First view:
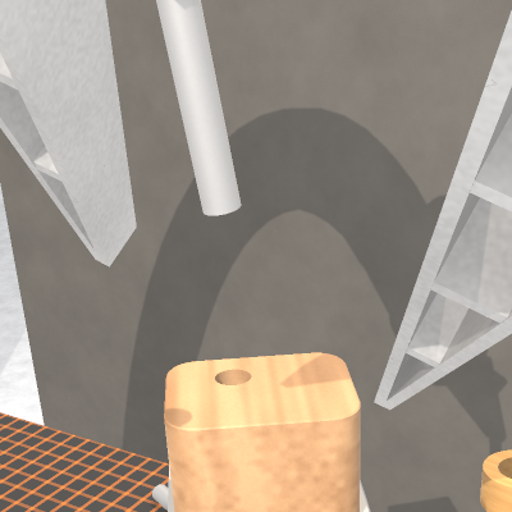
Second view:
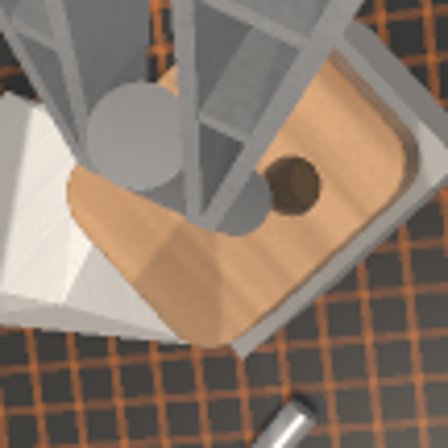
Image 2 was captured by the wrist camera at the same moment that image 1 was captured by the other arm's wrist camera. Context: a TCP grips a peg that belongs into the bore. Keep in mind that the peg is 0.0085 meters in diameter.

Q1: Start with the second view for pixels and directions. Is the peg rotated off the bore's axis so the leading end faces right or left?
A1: Left

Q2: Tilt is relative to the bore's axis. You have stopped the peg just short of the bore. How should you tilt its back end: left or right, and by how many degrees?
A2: Left, 4°

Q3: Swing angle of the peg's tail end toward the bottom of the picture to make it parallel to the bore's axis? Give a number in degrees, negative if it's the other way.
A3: 8

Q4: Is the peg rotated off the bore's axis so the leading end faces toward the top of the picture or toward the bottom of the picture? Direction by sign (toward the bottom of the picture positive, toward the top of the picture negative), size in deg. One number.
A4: 8
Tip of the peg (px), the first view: (222, 208)
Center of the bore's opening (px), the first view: (233, 377)
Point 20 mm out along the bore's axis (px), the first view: (227, 298)
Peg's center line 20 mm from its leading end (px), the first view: (202, 116)
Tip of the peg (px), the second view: (235, 200)
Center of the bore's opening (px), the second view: (290, 186)
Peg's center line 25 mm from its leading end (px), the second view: (204, 179)
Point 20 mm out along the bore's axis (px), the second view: (266, 191)
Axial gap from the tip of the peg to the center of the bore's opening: 40.8 mm
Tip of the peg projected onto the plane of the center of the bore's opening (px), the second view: (290, 186)
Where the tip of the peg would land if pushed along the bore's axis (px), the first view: (233, 377)

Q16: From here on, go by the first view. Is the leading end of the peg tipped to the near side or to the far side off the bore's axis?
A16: Far side

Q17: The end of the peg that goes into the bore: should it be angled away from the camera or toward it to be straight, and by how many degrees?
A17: Toward the camera, 3°
